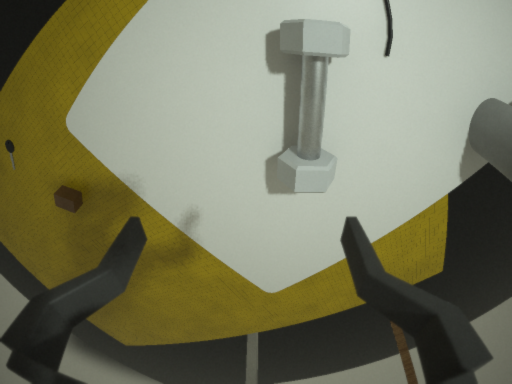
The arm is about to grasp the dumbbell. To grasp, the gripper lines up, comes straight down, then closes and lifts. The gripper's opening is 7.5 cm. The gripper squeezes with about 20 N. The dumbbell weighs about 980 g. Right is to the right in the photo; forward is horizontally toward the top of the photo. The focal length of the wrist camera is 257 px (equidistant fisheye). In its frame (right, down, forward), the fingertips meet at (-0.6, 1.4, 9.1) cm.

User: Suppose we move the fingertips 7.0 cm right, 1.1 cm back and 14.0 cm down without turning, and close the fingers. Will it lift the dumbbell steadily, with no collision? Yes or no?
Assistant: No

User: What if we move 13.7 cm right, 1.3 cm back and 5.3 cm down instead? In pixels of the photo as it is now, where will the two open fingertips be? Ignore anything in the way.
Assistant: (408, 187) and (482, 187)

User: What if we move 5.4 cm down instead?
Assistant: (179, 163) and (316, 161)

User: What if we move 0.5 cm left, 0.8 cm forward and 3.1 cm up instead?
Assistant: (91, 275) and (359, 284)
